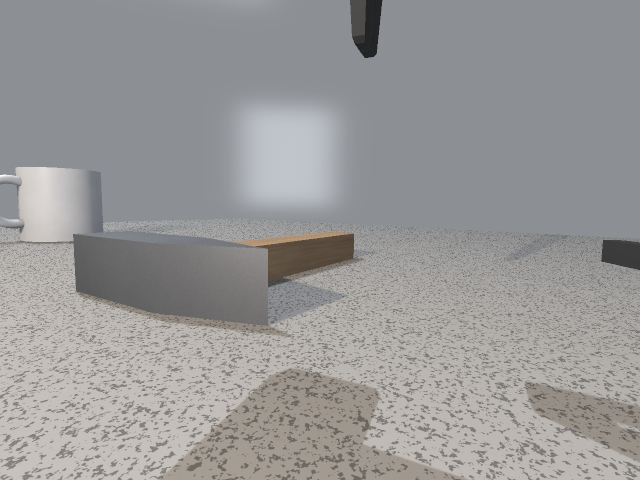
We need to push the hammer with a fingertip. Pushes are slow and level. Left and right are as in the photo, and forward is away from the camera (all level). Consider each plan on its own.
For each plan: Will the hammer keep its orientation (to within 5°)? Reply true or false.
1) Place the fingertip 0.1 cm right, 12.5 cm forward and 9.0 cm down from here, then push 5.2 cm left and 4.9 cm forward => false
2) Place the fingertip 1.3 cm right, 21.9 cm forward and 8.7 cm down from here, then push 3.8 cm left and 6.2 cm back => true
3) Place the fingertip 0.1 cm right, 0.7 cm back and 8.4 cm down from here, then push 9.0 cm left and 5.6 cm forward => false
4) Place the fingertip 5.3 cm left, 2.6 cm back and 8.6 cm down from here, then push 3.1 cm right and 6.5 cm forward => false
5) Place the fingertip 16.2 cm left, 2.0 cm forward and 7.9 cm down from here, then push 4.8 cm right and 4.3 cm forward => false
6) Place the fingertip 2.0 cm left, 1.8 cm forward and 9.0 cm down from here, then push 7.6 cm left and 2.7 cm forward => false
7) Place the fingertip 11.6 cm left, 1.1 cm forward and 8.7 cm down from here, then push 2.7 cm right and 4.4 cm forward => true
